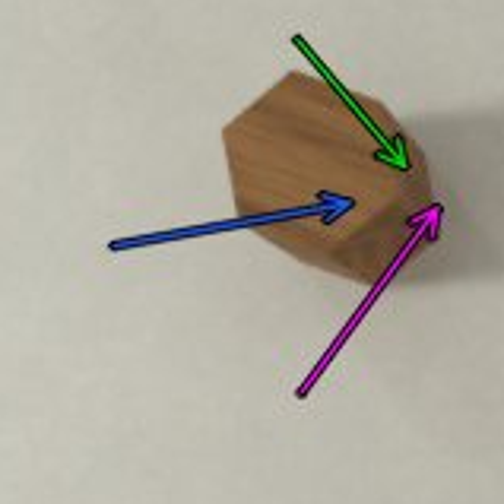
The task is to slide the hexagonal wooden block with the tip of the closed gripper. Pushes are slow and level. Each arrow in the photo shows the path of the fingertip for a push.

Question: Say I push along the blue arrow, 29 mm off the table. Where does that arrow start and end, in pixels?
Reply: From [112, 246] to [348, 203]

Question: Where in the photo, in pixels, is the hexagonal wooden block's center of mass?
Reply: [337, 186]

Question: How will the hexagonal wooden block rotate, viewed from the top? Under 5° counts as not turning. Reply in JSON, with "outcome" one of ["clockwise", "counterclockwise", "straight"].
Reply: {"outcome": "counterclockwise"}
